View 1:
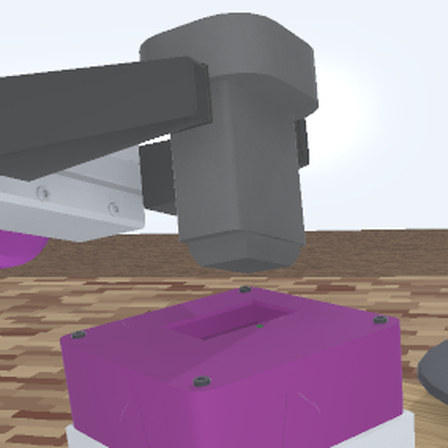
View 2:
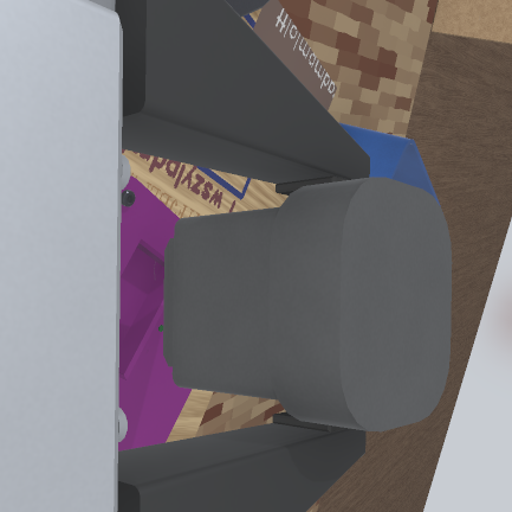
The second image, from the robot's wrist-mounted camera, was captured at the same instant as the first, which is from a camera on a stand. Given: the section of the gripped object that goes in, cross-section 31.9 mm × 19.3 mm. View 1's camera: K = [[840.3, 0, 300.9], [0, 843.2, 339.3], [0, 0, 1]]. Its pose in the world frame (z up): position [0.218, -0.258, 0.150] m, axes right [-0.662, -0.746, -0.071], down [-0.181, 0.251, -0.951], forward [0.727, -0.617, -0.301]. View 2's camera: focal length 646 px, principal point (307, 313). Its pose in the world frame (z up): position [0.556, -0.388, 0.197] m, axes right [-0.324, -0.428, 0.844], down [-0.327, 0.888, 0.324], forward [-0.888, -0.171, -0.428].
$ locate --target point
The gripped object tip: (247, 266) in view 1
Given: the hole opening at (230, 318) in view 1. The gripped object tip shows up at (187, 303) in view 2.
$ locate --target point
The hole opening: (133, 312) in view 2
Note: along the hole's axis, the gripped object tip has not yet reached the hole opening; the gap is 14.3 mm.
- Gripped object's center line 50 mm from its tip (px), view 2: (342, 304)
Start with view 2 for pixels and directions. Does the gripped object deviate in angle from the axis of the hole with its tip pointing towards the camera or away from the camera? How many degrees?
Away, 16°
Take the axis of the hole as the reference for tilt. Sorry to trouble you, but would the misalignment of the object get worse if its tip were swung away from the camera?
Yes
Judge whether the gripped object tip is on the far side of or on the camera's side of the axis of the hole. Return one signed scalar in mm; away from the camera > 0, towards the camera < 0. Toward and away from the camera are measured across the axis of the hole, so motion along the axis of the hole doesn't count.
+0.9
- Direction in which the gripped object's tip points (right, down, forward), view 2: [-0.79, -0.02, 0.62]
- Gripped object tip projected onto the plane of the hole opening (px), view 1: (252, 312)
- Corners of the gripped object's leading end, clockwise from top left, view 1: (200, 266), (247, 257), (292, 265), (248, 273)
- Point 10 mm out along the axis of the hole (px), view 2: (160, 324)
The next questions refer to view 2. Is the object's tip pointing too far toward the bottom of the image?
Yes
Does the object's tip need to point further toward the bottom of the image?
No
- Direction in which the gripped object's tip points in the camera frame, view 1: [0.09, 0.99, -0.06]
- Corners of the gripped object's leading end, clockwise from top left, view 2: (164, 250), (210, 255), (209, 351), (163, 354)
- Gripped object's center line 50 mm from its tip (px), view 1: (233, 102)
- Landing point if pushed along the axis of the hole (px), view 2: (147, 286)
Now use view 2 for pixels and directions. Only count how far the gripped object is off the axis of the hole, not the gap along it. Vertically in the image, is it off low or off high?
High
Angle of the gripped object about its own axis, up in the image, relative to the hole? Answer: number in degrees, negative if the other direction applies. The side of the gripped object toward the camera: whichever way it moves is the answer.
-22
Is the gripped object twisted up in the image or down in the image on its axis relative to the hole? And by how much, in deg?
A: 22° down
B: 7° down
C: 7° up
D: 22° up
A
